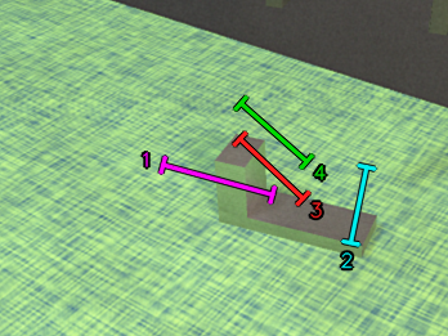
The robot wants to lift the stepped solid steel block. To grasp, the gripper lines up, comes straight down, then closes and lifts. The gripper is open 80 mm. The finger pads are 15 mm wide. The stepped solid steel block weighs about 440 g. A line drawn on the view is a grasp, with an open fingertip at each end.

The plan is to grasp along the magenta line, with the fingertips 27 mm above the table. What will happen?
It's held firmly, and lifts cleanly.
